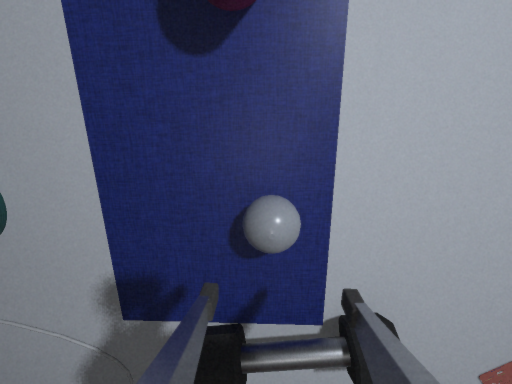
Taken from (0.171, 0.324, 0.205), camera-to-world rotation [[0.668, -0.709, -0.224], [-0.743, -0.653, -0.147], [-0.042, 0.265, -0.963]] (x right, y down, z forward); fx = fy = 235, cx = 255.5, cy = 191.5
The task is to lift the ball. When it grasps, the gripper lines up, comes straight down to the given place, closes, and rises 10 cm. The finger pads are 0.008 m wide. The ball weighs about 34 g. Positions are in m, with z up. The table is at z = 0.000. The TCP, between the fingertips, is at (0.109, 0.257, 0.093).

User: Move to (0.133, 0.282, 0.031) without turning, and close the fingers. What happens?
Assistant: It slips out as the fingers close.

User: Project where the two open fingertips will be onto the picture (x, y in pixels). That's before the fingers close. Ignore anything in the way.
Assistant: (228, 200) and (317, 203)
